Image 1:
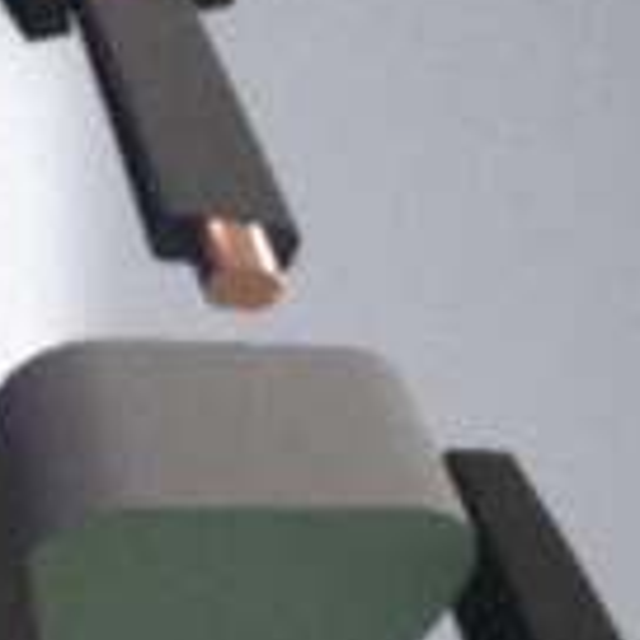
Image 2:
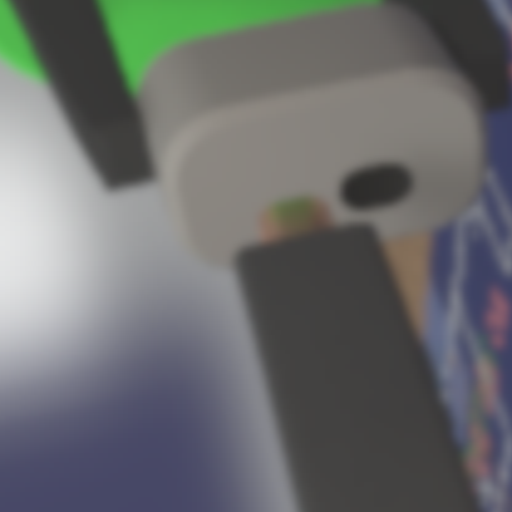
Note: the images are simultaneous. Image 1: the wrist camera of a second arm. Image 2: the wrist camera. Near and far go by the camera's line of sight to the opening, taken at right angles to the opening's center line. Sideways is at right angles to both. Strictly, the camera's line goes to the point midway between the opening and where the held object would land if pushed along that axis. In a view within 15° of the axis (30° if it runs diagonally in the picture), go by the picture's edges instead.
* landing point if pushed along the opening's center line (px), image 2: (265, 154)
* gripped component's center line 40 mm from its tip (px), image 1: (144, 36)
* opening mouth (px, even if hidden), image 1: (132, 446)
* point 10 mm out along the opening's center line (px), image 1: (105, 353)
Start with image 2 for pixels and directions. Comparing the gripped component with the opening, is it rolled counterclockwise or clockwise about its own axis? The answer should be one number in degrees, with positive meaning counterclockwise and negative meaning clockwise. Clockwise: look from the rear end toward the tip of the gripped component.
2.4
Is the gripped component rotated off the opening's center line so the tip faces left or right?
right
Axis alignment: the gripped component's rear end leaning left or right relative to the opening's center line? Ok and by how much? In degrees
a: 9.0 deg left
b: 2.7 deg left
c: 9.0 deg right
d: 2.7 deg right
b
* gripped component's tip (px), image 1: (242, 290)
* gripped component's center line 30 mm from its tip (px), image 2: (370, 450)
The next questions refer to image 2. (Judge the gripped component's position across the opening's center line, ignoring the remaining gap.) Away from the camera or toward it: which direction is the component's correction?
Away from the camera.
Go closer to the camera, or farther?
Farther.
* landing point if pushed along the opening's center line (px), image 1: (282, 388)
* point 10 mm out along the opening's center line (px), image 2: (406, 245)
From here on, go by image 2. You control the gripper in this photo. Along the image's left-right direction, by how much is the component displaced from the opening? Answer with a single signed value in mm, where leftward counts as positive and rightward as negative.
+8.1 mm
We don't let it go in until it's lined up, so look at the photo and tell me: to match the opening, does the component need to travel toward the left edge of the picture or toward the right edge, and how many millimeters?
Toward the right edge, 8.1 mm
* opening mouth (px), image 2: (376, 187)
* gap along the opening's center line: 10.8 mm
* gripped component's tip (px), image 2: (293, 217)
